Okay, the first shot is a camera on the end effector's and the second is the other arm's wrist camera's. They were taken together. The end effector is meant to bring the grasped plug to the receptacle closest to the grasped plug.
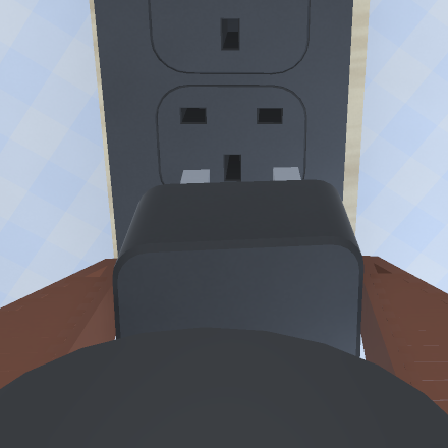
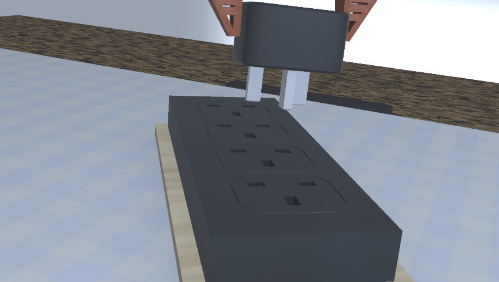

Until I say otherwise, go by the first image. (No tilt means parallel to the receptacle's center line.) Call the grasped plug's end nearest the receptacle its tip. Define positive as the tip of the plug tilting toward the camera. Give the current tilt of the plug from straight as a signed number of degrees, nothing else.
-6.7
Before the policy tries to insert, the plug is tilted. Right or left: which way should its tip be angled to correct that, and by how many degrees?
Right, 2.5 degrees
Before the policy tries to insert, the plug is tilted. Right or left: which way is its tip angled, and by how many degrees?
Left, 2.5 degrees
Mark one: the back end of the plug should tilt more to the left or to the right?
left
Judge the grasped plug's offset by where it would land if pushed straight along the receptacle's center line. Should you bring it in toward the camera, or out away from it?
In toward the camera
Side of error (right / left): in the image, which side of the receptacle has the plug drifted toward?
Right
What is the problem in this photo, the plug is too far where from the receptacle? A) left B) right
B
